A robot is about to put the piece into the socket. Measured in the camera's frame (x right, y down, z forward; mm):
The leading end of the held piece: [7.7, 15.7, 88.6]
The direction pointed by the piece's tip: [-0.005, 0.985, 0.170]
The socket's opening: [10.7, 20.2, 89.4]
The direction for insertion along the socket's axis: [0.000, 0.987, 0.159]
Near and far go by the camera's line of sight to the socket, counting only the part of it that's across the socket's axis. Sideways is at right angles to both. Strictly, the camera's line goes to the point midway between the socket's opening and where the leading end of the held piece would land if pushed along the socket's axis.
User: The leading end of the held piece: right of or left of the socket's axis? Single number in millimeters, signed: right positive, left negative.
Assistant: -3.0

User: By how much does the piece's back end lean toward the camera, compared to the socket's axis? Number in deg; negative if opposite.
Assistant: 1

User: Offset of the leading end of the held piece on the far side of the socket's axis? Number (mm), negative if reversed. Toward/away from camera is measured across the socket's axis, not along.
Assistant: -0.5
